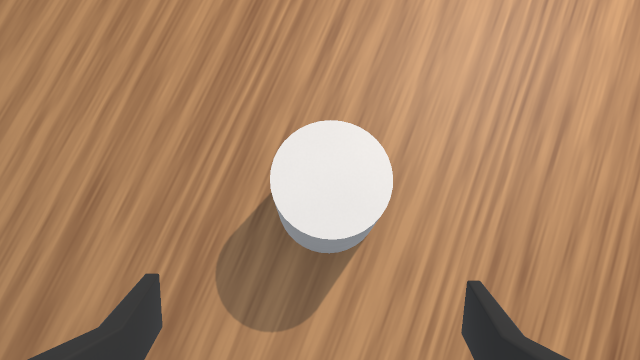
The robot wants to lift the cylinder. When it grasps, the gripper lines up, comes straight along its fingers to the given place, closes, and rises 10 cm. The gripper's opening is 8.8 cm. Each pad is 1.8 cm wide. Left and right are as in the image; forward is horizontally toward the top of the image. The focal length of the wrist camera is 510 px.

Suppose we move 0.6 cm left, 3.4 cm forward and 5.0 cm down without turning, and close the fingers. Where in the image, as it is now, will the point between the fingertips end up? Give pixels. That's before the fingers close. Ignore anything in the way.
(297, 219)

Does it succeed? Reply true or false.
true
